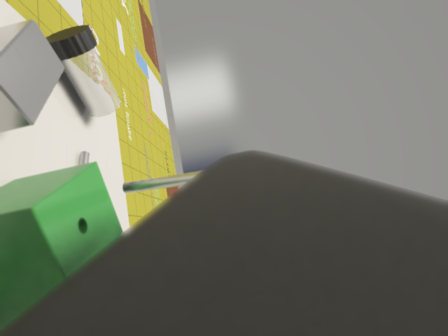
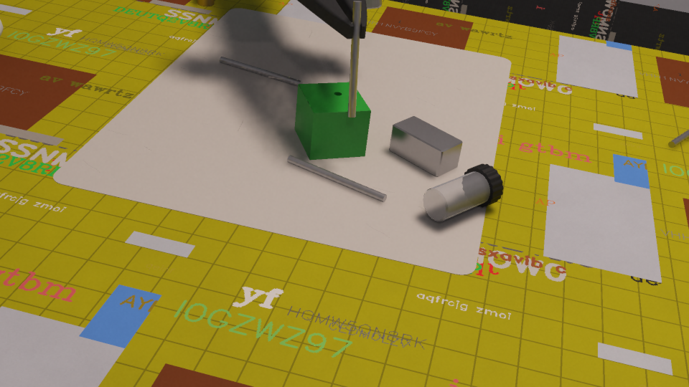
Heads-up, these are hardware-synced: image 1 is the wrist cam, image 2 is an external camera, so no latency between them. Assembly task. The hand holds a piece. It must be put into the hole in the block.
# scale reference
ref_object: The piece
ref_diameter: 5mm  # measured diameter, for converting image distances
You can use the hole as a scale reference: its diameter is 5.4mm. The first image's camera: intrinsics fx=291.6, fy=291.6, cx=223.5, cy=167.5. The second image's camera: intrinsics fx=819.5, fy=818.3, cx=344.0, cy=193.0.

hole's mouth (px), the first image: [82, 225]
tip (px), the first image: [125, 188]
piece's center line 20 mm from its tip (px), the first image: [166, 182]
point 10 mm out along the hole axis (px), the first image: [111, 219]
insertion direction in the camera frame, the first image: [-0.98, 0.21, 0.06]
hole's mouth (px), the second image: [337, 93]
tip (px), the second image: [351, 116]
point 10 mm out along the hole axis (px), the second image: [339, 80]
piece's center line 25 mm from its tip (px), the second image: [353, 77]
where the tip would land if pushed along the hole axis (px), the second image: [351, 119]
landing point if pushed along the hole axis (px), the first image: [120, 189]
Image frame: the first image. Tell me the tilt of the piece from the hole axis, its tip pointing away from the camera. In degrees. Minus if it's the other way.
10
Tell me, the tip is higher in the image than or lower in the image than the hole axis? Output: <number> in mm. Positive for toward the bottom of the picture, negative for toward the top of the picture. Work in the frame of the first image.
-11
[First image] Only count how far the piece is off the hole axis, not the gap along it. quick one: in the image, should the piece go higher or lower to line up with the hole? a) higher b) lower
b
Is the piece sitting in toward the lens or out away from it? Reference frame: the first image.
out
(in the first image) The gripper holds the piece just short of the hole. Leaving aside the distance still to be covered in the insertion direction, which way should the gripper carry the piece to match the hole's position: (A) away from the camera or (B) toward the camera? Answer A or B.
B
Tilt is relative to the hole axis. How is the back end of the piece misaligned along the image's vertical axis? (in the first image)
Tilted down
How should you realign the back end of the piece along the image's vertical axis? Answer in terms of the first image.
Tilt it up
